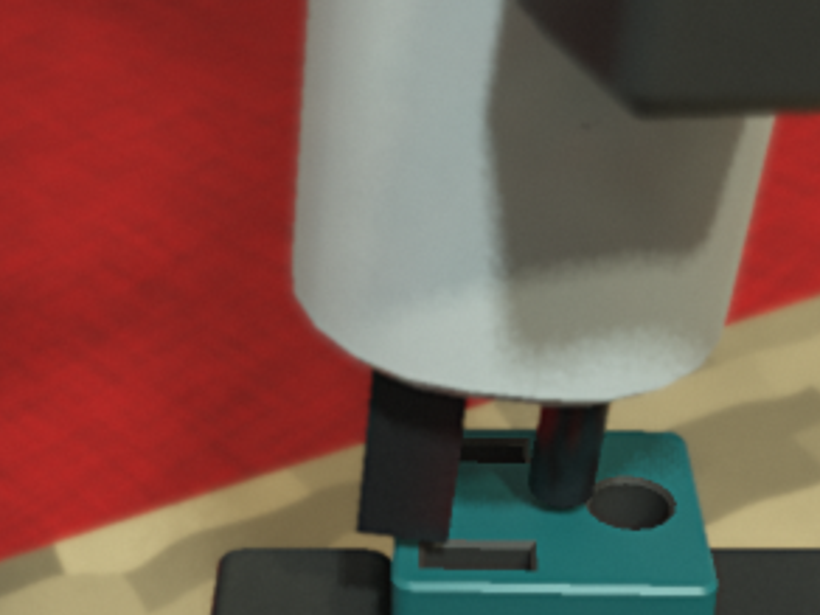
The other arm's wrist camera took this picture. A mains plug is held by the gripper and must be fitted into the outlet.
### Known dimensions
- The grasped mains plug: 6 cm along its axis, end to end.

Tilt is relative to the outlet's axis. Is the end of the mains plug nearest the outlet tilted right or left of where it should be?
left

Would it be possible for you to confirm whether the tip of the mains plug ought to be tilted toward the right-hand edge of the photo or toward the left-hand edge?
It ought to be tilted toward the right-hand edge.

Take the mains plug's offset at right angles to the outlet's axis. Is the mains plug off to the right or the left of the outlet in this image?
The left

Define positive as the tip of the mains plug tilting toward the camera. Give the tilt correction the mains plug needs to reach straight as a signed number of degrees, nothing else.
5.0
